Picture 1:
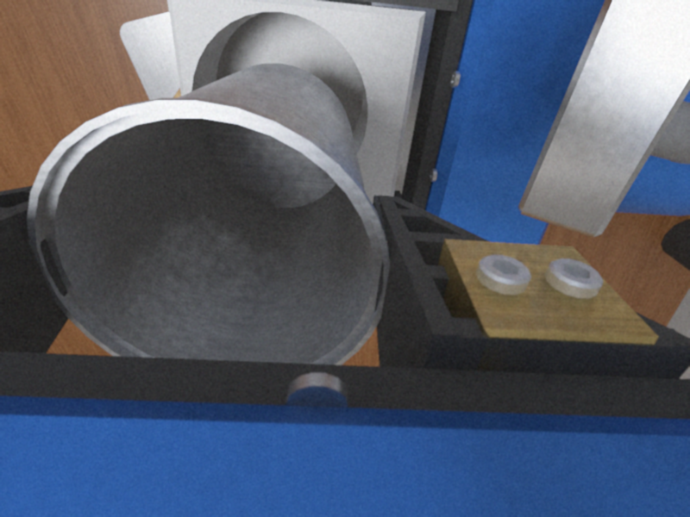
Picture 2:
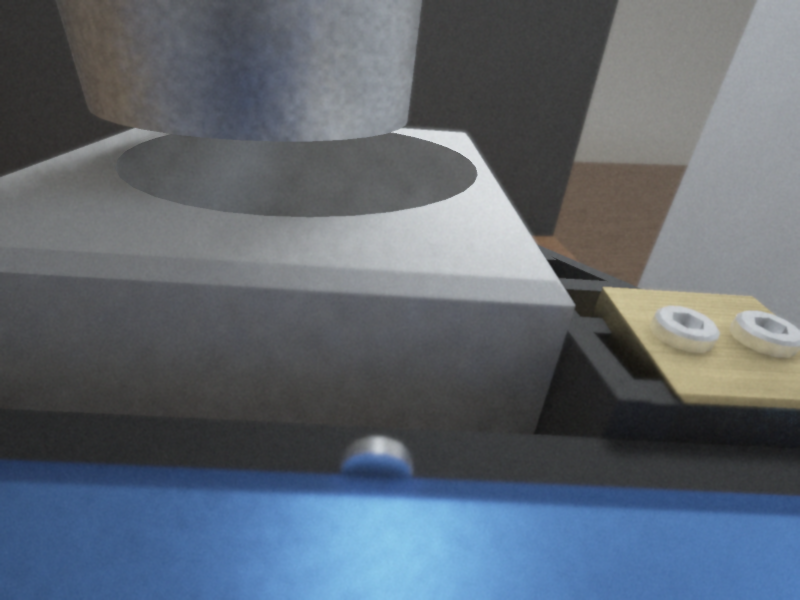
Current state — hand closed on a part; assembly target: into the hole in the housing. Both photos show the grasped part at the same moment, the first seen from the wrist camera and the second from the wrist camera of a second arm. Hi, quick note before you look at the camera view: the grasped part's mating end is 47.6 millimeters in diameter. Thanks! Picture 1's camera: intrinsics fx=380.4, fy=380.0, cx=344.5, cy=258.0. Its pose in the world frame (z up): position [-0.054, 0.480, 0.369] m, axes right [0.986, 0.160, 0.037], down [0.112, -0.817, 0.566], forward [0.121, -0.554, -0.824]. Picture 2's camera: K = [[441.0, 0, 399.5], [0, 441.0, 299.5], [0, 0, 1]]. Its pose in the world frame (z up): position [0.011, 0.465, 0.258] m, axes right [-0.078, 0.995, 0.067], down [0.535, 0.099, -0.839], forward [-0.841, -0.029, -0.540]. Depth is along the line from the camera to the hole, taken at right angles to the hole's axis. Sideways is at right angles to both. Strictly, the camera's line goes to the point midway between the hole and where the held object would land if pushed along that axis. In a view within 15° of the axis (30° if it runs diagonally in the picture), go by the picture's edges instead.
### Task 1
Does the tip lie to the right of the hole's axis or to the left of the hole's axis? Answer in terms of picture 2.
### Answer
left
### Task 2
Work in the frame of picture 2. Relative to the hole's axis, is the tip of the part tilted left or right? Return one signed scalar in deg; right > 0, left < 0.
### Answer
-1
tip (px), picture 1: (279, 143)
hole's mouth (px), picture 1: (281, 114)
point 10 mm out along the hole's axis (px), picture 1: (277, 123)
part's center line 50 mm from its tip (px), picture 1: (249, 211)
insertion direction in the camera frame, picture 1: [-0.01, -0.56, 0.83]
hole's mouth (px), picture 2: (309, 155)
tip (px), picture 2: (261, 108)
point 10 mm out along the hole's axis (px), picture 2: (307, 92)
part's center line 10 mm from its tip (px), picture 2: (256, 36)
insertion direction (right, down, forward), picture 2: [-0.07, 0.85, 0.52]
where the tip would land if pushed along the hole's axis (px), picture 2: (265, 153)
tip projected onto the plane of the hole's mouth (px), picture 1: (282, 137)
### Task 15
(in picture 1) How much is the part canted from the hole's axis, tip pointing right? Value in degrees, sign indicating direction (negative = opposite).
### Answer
1
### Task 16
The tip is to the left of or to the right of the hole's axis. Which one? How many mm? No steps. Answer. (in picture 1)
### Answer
right, 3.4 mm
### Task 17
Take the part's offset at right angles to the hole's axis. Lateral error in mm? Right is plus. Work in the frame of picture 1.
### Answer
3.4 mm
